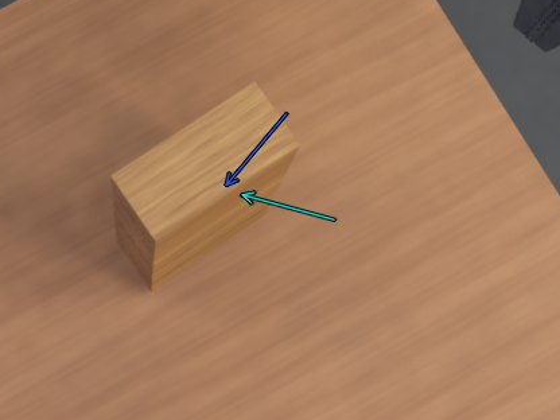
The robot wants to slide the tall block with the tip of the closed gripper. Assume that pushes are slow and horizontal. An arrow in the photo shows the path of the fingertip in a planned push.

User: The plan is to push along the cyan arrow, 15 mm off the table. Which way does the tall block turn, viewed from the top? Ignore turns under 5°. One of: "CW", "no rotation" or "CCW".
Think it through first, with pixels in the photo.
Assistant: The push goes from (334, 219) to (242, 194).
In the photo, it goes mostly left.
The center of mass is at (196, 199). Projected to the push's height, it's at (191, 222).
The push's line passes above the center of mass.
Pushing left, above the center of mass, turns it counterclockwise.
Answer: CCW
